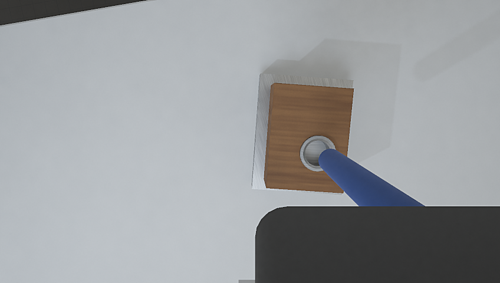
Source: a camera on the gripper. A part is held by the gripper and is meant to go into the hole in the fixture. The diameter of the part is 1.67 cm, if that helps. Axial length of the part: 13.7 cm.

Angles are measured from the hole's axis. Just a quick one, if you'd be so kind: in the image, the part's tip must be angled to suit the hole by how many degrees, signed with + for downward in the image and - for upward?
+2°
